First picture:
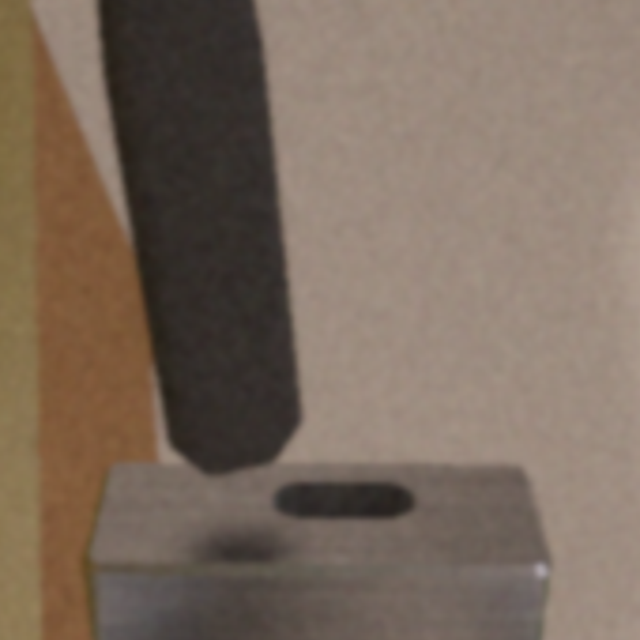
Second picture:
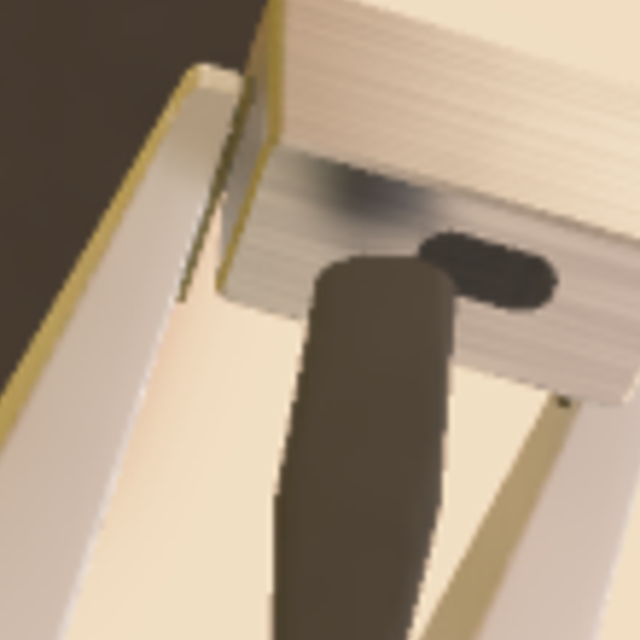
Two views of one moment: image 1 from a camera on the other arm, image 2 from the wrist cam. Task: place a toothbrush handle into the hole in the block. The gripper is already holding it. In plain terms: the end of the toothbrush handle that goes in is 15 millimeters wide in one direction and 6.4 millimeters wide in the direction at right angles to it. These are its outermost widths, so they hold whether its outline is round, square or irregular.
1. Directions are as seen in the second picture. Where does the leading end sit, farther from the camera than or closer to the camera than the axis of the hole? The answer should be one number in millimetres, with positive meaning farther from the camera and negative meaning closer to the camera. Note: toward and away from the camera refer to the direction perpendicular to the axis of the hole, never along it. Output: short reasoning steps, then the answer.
The second picture: leading end at (387, 271), hole at (486, 272)
The first picture: leading end at (240, 461), hole at (343, 500)
Let g be the gap along the axis, d the offset away from the second picture's camera, and s the offset to the right in the second picture
s ≈ -10.5 mm
In the second picture it looks -1.4 mm out along the axis: 0.51 g + 0.86 d + 0.04 s = -1.4
In the first picture it looks 4.0 mm out along the axis: 0.84 g - 0.5 d + 0.24 s = 4.0
Solving: g = 5.2 mm, d = -4.2 mm
=> -4.2
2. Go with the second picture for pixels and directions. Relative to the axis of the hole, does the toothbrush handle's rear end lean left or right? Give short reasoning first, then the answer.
Leading end at (387, 271)
50 mm back along its center line: (350, 552)
If it were straight, that would be at (400, 565)
The difference has a component of 48.0 px left
At about 11.48 px/mm, that's 48.0 / 11.48 = 4.2 mm
Its rear end leans asin(4.2 / 50) = 5° that way, so its leading end points right
=> left
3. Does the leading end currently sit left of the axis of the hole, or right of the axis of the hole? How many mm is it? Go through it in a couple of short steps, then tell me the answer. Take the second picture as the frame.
Leading end at (387, 271), hole at (486, 272)
Gap along the axis ≈ 5.2 mm
Pushed straight in, it lands at (386, 247)
Its miss has a component of 97.0 px left
Scale that way ≈ 9.22 px/mm
Offset = 97.0 / 9.22 = 10.5 mm
=> left, 10.5 mm
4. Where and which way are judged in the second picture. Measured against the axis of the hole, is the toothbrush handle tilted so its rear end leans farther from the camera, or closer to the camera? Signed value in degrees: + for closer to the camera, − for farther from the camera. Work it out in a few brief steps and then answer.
Leading end at (387, 271)
50 mm back along its center line: (350, 552)
If it were straight, that would be at (400, 565)
The difference has a component of 15.4 px closer to the camera
At about 9.0 px/mm, that's 15.4 / 9.0 = 1.7 mm
Its rear end leans asin(1.7 / 50) = 2° that way, so its leading end points farther from the camera
=> 2
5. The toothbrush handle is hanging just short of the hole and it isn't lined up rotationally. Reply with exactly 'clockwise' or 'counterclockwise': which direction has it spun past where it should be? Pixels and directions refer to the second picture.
counterclockwise
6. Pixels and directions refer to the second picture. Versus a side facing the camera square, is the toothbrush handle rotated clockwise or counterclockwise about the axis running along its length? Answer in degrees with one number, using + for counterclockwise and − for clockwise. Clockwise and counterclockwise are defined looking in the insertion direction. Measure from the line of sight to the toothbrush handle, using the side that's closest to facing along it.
5
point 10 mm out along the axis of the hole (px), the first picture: (344, 421)
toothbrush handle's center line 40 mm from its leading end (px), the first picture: (187, 89)
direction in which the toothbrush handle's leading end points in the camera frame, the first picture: [0.09, 0.80, 0.59]
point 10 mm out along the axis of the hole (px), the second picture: (491, 321)
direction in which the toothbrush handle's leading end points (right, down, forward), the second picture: [0.10, -0.59, 0.80]
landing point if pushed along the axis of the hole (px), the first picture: (241, 501)
